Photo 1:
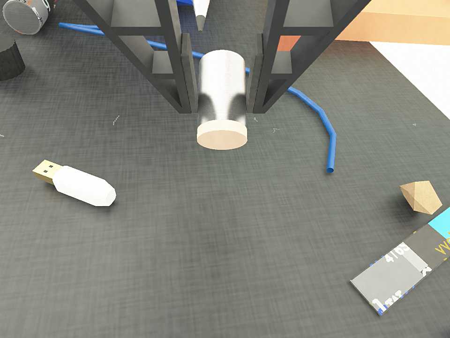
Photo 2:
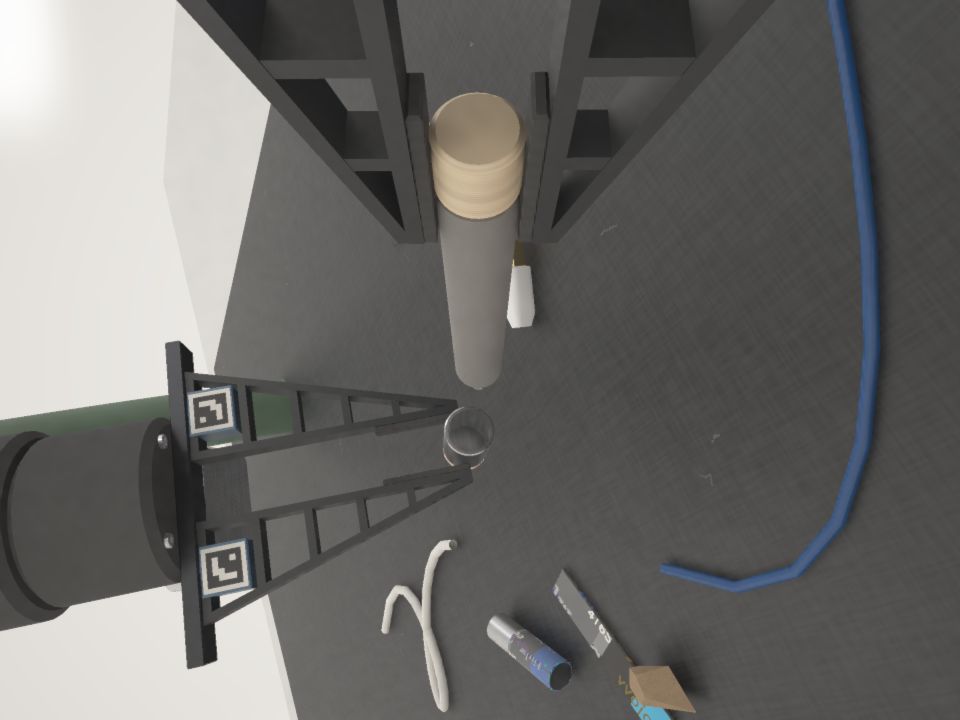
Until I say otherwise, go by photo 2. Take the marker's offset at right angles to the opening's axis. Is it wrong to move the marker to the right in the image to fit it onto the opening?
Yes

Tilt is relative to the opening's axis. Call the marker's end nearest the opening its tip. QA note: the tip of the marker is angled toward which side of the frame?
Right

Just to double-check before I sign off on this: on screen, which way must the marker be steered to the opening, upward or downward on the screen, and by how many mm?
Downward, 10 mm

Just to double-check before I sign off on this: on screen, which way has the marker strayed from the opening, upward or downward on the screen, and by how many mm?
Upward, 10 mm

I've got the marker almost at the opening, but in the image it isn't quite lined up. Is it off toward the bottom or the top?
top
